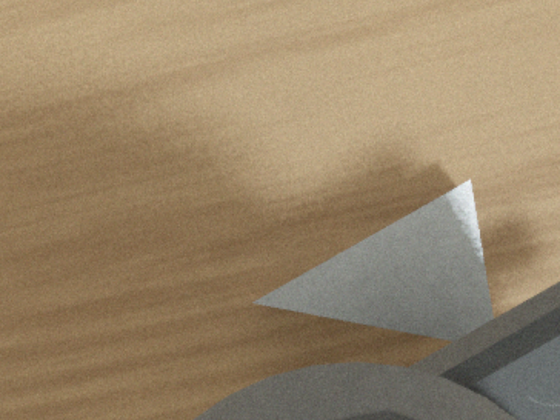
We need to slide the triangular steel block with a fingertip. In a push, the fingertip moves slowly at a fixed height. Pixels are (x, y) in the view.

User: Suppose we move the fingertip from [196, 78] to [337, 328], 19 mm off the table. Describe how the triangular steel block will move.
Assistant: It slides, and turns counterclockwise by about 50° (seen from above).
